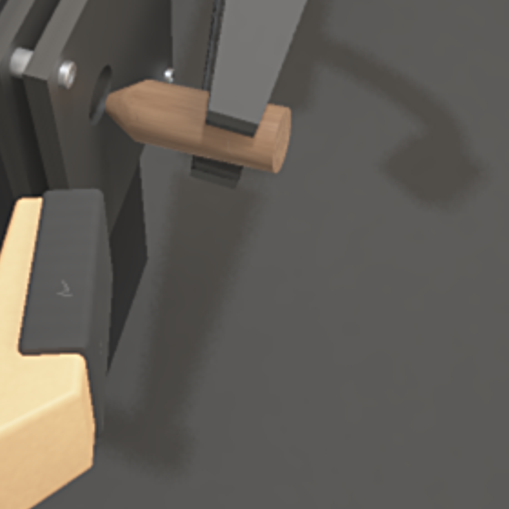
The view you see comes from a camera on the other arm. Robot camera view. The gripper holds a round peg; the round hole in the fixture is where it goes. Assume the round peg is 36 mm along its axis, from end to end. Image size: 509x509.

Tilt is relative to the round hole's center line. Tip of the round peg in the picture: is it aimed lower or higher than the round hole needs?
lower

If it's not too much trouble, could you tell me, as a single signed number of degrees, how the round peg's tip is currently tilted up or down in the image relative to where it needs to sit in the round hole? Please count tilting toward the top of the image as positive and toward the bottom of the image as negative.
-2°

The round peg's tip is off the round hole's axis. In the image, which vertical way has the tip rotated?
Down

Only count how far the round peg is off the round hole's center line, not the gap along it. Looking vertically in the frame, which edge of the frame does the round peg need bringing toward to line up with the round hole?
The top edge

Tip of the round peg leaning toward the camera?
No

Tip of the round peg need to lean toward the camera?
Yes

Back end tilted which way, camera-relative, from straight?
Toward the camera.
